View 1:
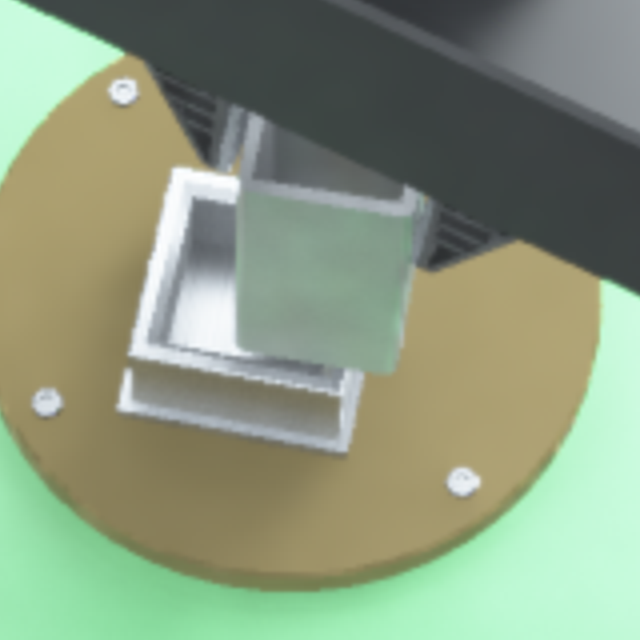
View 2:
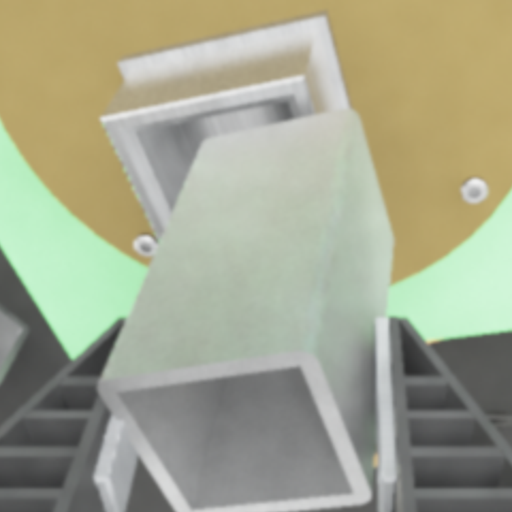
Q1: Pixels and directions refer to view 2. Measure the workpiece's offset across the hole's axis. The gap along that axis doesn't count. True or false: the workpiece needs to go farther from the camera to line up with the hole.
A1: True
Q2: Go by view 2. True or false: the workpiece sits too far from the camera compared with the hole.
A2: False
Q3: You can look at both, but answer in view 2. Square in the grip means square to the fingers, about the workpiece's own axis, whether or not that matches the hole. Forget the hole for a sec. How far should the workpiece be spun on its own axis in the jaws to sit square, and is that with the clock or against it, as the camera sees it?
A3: 16 degrees with the clock
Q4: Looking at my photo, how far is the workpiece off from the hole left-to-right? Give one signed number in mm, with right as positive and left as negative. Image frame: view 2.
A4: +12.0 mm
